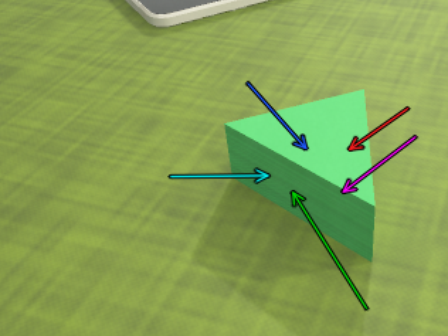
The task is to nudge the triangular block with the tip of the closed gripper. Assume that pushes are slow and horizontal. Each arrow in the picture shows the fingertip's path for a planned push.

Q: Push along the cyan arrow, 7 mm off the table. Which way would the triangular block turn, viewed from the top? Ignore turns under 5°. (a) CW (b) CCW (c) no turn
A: a
